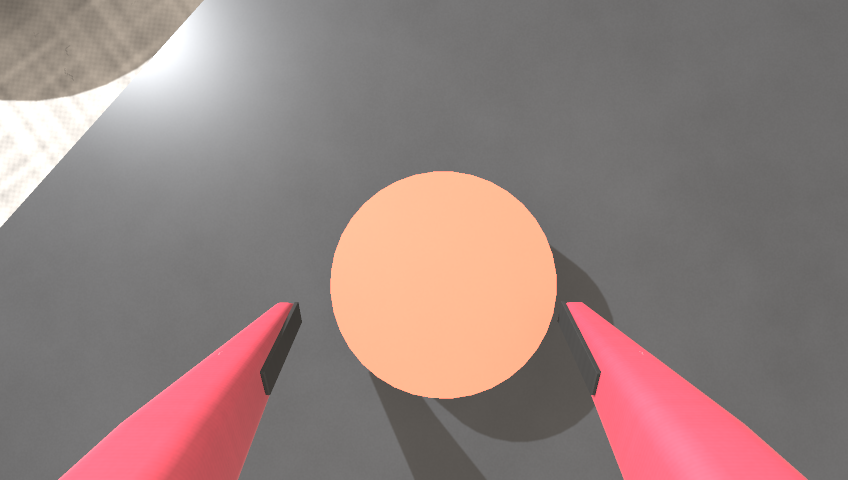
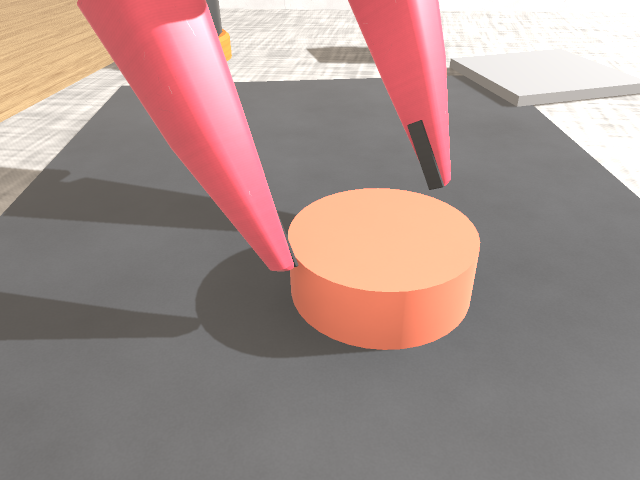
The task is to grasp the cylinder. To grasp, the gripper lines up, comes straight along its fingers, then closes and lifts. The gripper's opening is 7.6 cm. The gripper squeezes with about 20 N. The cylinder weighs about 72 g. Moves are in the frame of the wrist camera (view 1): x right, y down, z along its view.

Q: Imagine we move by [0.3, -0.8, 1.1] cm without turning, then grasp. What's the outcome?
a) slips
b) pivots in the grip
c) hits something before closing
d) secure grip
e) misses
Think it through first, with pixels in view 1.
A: Open fingertips: [320, 281] and [557, 281]
Their height above the table: 1.1 cm
Way in: clear.
The fingers overlap it by 1.7 cm from their tips.
Width at the pads: 6.5 cm
Once gripped, the pads press on it head-on.
Weight: about 72 g
Center of mass: [441, 281]
The pads can hold that.
Answer: d

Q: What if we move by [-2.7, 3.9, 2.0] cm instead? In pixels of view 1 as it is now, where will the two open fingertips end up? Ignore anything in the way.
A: [239, 415] and [461, 415]
